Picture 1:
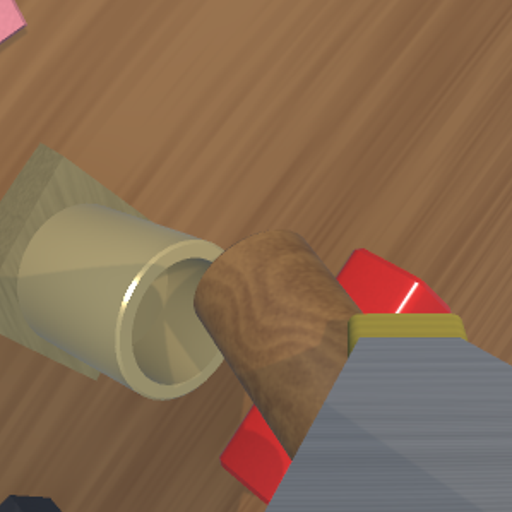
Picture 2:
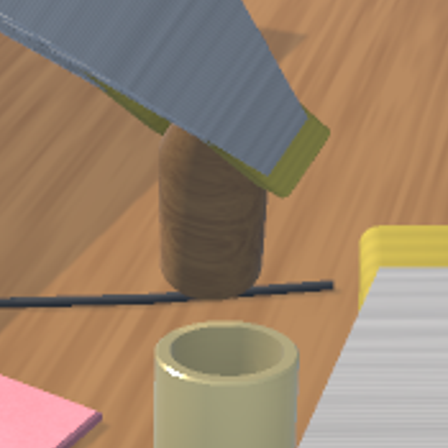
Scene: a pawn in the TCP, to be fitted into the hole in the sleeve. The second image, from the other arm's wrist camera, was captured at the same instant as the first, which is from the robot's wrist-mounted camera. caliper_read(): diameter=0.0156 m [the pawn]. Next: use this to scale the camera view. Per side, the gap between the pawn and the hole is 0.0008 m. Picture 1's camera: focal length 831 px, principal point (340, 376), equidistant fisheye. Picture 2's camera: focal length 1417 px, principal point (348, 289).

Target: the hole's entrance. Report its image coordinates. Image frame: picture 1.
(184, 322)
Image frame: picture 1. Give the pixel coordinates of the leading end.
(251, 277)
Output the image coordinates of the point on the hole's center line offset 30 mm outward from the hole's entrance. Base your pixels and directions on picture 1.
(368, 405)
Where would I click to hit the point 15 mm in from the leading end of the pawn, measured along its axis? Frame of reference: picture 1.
(317, 369)
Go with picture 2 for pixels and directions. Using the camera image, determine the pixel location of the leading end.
(211, 263)
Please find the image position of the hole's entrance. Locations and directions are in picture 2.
(227, 350)
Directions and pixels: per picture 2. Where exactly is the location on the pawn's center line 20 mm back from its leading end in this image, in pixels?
(214, 171)
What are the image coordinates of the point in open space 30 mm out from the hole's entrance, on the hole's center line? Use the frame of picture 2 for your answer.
(232, 159)
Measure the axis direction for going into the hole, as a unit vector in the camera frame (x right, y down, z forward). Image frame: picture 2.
[-0.06, 0.92, 0.39]
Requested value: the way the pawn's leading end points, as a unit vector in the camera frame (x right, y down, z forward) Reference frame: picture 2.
[-0.10, 0.63, 0.77]
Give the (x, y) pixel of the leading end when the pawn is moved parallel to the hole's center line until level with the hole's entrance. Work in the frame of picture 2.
(209, 326)
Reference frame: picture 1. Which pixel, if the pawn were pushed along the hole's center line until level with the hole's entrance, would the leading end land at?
(192, 256)
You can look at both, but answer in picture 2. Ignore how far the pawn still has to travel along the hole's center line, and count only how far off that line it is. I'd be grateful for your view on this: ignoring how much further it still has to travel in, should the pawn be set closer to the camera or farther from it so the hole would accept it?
closer
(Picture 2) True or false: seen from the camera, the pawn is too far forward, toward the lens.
False
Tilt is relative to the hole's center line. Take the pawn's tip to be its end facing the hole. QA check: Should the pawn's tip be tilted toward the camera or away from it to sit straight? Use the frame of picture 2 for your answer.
The tip should be tilted 27° toward the camera.
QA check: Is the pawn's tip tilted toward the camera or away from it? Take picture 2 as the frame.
The tip is tilted 27° away from the camera.
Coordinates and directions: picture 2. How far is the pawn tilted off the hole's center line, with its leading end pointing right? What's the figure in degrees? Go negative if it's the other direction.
-1
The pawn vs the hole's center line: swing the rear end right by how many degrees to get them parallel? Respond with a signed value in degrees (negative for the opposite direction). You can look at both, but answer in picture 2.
-1
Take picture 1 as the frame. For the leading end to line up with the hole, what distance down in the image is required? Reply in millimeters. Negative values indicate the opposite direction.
+8.2
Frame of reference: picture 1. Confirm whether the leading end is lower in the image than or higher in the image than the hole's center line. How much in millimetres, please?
higher, 8.2 mm
